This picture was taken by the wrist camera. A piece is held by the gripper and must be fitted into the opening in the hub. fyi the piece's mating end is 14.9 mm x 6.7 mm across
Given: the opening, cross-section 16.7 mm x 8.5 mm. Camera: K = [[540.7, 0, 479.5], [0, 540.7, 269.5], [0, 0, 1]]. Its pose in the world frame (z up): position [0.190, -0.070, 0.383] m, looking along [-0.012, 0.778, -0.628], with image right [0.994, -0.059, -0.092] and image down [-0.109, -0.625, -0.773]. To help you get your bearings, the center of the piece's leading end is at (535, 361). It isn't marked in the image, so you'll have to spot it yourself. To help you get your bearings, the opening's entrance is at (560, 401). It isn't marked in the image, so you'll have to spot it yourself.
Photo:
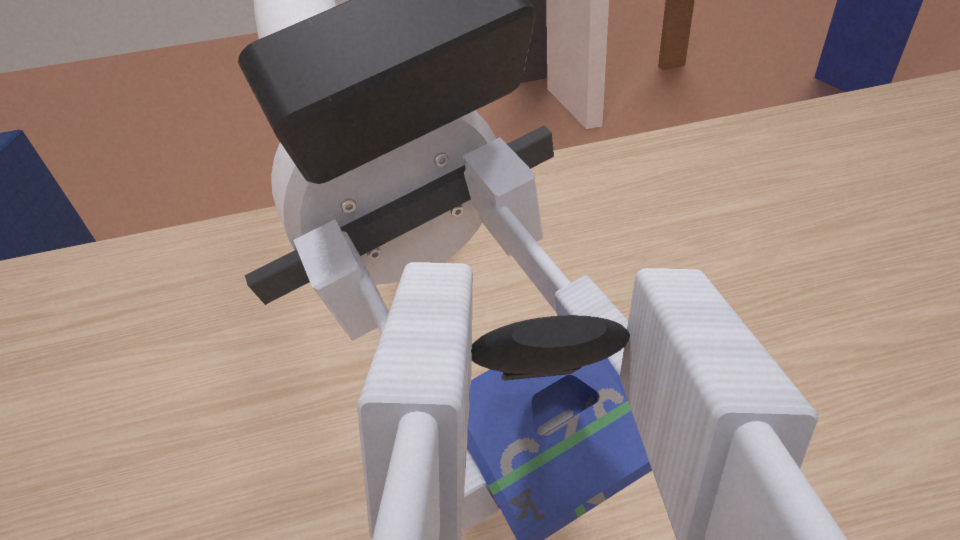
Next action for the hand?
Tilt the piece's tail end 3° up in the image, pivoting on its tip. Twist it 24° counterclockwise, as seen from its tail end. Move the piece 6 mm right and 7 mm down in the image. Then guide it straight in.
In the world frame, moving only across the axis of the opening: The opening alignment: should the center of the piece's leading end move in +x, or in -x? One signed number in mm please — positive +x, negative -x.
6
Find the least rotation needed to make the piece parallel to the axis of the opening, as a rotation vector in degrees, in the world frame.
[-3, 0, 0]
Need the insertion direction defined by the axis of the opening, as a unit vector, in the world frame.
[-0.04, 0.53, -0.85]
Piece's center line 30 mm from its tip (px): (553, 339)
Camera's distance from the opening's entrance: 12.6 cm
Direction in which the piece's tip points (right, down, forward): [0.01, 0.28, 0.96]
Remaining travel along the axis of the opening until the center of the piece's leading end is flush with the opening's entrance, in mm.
Unclear from nearly end-on: probably 7 to 21 mm. A side view would help.
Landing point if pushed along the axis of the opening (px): (531, 369)
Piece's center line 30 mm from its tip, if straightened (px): (552, 329)
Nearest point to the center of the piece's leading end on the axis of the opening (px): (567, 396)
